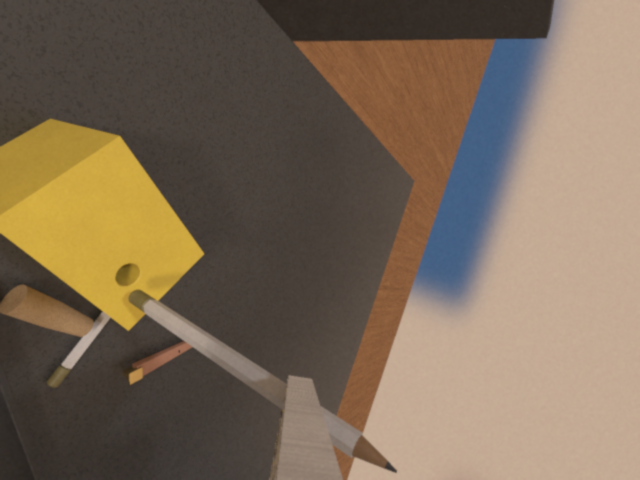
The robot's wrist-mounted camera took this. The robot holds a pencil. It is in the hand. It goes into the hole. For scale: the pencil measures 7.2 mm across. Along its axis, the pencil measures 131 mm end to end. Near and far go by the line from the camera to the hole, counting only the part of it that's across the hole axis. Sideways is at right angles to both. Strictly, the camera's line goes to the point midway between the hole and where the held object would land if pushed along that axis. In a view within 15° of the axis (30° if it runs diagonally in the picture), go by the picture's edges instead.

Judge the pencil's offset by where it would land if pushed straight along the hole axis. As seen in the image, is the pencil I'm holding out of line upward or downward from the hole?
downward
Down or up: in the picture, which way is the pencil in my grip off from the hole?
down
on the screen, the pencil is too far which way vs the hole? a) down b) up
a
